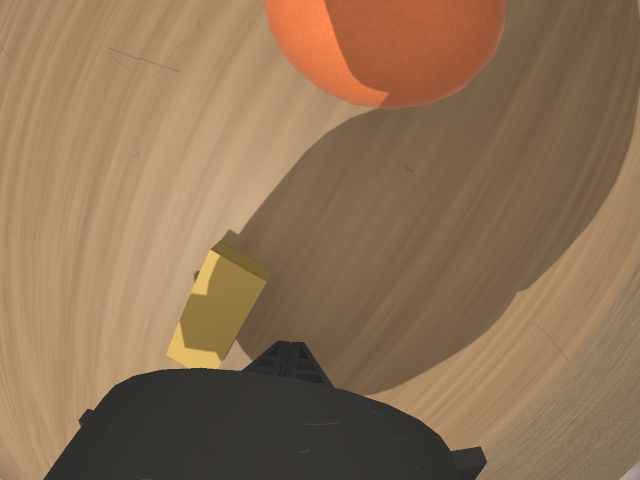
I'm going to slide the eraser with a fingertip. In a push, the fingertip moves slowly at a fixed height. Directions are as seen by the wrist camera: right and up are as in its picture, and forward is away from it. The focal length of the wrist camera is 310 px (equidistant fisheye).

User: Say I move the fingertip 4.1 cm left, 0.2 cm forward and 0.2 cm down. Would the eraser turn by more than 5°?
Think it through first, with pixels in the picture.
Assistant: The push goes from (291, 356) to (188, 352).
In the picture, it goes mostly left.
The center of mass is at (214, 315).
The push's line passes below the center of mass.
Pushing left, below the center of mass, turns it clockwise.
Answer: Yes
